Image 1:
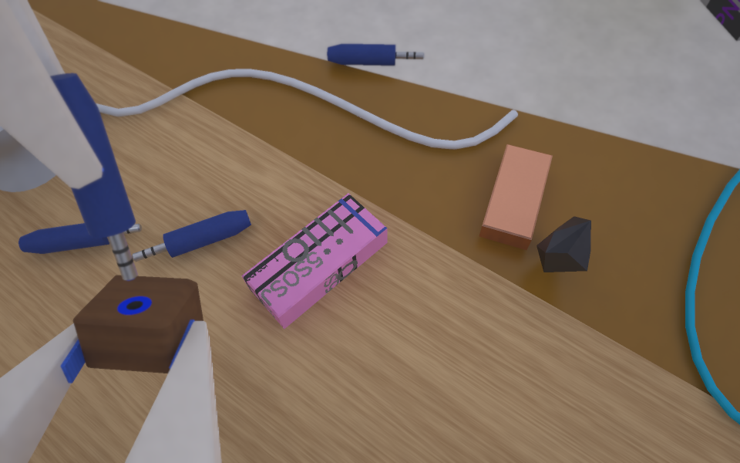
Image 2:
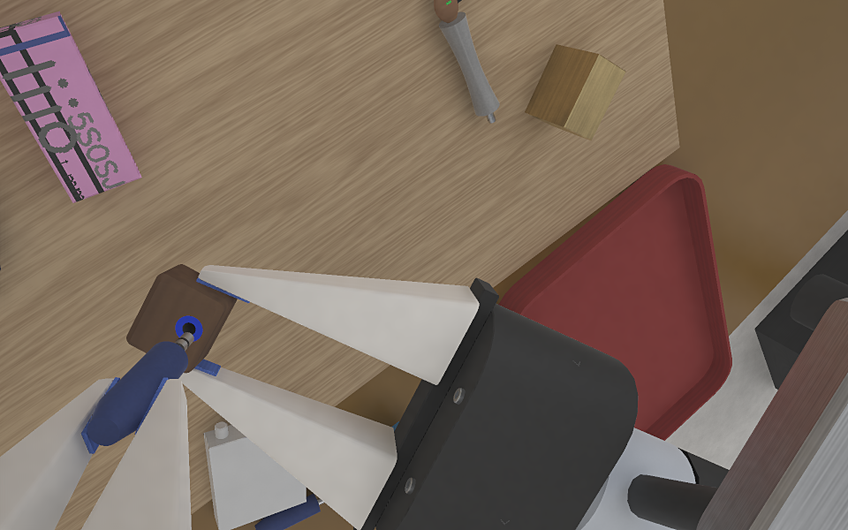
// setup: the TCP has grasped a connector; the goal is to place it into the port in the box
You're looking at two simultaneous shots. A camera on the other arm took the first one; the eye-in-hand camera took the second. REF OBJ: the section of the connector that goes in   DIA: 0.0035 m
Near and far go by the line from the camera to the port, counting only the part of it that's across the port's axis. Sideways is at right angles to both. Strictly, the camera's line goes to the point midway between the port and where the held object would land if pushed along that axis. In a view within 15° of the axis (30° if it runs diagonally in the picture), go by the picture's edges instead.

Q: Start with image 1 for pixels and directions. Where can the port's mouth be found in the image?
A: [134, 305]
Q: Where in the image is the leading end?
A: [130, 277]
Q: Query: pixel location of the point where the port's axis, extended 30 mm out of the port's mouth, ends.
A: [109, 195]
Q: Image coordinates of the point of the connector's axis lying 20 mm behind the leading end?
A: [103, 202]
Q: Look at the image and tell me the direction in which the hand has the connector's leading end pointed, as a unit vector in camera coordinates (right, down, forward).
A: [0.09, 0.87, 0.48]
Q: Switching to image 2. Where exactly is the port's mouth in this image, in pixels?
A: [189, 329]
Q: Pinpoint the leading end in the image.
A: [188, 337]
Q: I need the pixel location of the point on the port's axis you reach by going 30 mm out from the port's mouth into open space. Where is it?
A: [143, 365]
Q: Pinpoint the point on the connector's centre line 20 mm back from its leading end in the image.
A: [158, 370]
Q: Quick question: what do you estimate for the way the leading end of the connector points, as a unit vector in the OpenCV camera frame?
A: [0.00, -0.29, 0.96]
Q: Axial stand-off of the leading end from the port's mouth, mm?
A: 10.0 mm
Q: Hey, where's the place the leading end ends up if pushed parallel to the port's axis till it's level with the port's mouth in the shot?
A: [200, 326]
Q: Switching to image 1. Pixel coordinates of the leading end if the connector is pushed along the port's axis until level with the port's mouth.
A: [138, 312]
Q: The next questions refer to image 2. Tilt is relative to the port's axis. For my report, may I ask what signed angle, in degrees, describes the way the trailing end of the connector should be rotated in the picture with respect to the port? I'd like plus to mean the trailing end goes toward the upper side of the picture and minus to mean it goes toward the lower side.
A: +5.6°
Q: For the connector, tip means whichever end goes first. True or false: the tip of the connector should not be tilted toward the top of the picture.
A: True
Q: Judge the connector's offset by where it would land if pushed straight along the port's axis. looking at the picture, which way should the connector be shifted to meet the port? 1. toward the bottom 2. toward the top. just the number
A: 1
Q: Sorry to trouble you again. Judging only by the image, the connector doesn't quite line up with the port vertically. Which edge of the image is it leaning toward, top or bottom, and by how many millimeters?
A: Top, 0.7 mm
